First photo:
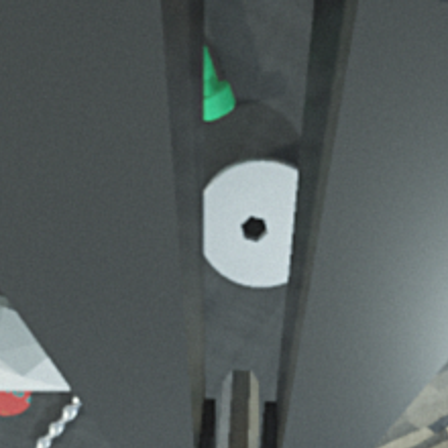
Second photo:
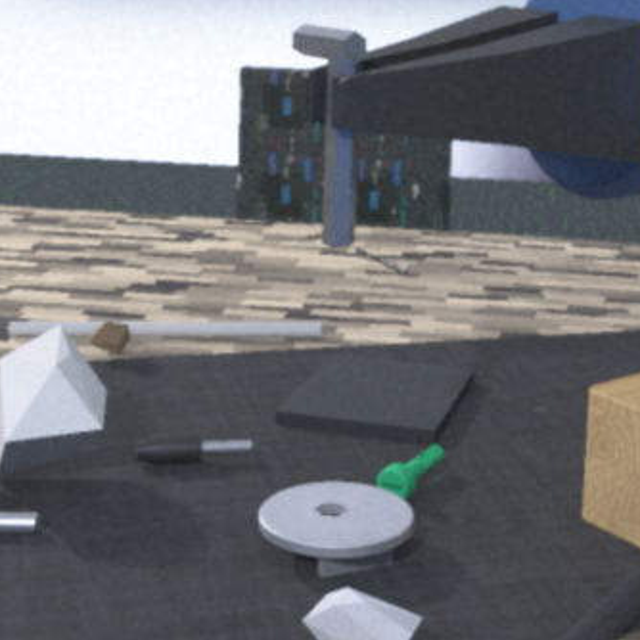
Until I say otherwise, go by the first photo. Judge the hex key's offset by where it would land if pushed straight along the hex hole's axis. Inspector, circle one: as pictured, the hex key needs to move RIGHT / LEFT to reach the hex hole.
Right

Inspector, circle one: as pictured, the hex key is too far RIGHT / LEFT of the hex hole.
Left

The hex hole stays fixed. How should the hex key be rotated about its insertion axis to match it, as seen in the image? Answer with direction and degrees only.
clockwise 12.9 degrees

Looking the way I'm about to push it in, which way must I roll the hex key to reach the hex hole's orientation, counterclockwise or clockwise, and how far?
Clockwise, 12.9°.

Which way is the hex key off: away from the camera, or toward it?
toward

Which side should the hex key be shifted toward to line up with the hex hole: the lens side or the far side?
the far side
